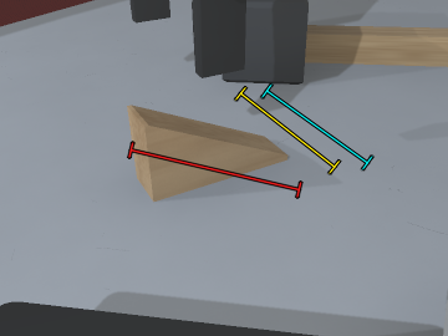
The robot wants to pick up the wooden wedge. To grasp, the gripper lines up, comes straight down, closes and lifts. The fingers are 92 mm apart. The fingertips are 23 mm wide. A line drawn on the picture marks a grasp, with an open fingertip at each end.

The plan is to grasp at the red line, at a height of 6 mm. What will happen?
It's held firmly, and lifts cleanly.
